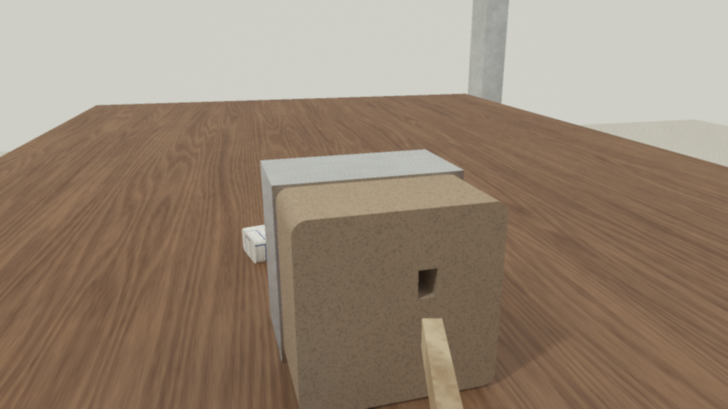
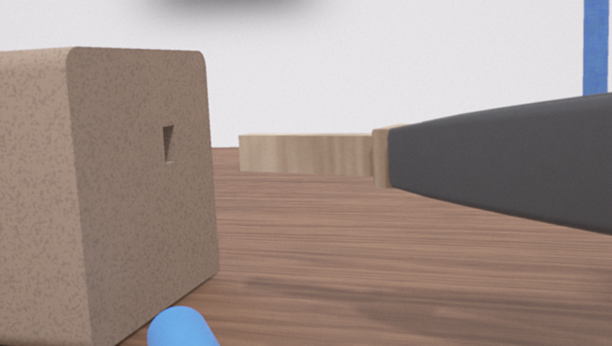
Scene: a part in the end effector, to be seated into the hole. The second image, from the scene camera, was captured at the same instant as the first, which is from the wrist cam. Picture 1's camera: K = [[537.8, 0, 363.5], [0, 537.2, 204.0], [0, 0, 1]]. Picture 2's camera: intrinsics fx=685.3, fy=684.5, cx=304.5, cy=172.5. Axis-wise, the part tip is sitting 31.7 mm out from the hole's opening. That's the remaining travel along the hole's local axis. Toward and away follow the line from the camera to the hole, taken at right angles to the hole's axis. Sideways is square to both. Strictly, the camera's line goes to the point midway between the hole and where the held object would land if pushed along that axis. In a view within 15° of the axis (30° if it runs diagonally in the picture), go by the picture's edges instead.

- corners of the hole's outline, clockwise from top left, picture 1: (418, 270), (437, 268), (436, 296), (417, 299)
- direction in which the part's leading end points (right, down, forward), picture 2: [-0.83, -0.03, 0.55]
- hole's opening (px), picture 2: (169, 144)

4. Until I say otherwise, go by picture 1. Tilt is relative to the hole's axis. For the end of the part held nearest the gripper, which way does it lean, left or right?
left

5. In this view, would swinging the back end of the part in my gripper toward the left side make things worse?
Yes
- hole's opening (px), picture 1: (427, 283)
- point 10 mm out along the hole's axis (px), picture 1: (437, 295)
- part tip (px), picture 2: (246, 151)
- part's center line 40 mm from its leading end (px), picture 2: (361, 154)
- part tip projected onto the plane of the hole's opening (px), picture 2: (152, 152)
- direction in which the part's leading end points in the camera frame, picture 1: [0.02, -0.30, 0.95]
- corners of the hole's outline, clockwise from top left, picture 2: (162, 127), (174, 124), (176, 161), (165, 164)
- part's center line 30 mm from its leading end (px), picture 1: (442, 389)
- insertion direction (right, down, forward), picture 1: [-0.27, -0.30, 0.91]
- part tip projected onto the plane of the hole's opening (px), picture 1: (399, 290)

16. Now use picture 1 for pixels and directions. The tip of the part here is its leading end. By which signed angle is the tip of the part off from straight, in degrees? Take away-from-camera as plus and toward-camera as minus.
+11°
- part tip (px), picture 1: (431, 332)
